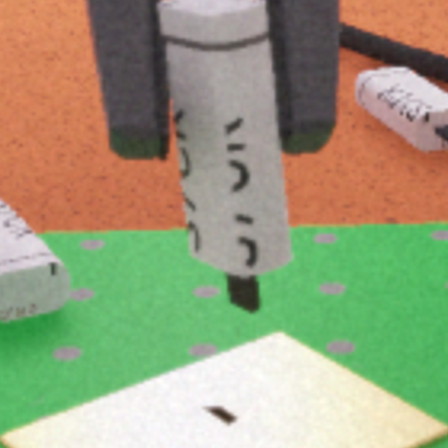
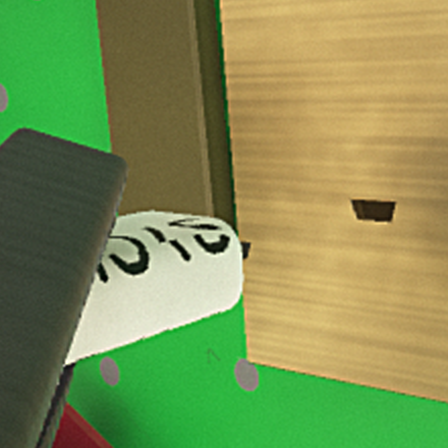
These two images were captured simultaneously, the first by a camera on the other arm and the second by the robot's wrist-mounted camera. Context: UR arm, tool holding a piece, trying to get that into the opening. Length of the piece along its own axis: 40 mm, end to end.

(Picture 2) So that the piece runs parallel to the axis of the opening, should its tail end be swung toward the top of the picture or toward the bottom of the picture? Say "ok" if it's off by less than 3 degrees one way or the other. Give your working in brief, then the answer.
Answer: Tip at [231, 247]
10 mm back along its center line: [161, 266]
If it were straight, that would be at [155, 269]
The difference has a component of 1.5 px toward the top of the picture
At about 10.72 px/mm, that's 1.5 / 10.72 = 0.1 mm
Its tail end leans asin(0.1 / 10) = 1° that way, so its tip points toward the bottom of the picture
Final answer: ok
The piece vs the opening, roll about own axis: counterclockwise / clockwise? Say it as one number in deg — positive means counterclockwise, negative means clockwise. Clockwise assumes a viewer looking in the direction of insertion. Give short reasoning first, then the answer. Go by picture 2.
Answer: Across its tip, its midline runs from [231, 239] to [231, 255]
Matched to the opening, that would run from [231, 239] to [232, 255]
So it's rolled about 2° clockwise
Final answer: -2
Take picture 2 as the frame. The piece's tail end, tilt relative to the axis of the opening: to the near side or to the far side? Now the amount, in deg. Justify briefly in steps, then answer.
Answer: Tip at [231, 247]
10 mm back along its center line: [161, 266]
If it were straight, that would be at [155, 269]
The difference has a component of 6.3 px to the near side
At about 6.94 px/mm, that's 6.3 / 6.94 = 0.9 mm
Its tail end leans asin(0.9 / 10) = 5° that way, so its tip points to the far side
Final answer: Near side, 5 degrees
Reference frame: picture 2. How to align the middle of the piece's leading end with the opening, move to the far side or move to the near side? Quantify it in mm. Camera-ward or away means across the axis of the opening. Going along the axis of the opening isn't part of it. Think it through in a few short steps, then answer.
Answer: Picture 2: tip at [231, 247], opening at [372, 211]
Picture 1: tip at [246, 306], opening at [222, 414]
Let g be the gap along the axis, d the offset away from picture 2's camera, and s the offset downward in picture 2
s ≈ -0.4 mm
In picture 2 it looks 14.8 mm out along the axis: 0.63 g + 0.78 d = 14.8
In picture 1 it looks 13.4 mm out along the axis: 0.87 g - 0.31 d + 0.39 s = 13.4
Solving: g = 17.3 mm, d = 5.0 mm
Final answer: Near side, 5.0 mm
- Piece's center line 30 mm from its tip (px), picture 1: [219, 80]
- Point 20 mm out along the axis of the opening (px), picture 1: [217, 278]
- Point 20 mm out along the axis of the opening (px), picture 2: [248, 247]
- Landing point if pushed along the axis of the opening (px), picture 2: [339, 216]
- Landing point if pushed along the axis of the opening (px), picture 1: [250, 426]
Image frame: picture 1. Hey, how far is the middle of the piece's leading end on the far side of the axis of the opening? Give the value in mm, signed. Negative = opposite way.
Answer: -3.4
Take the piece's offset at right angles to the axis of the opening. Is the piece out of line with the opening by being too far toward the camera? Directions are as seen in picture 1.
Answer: Yes
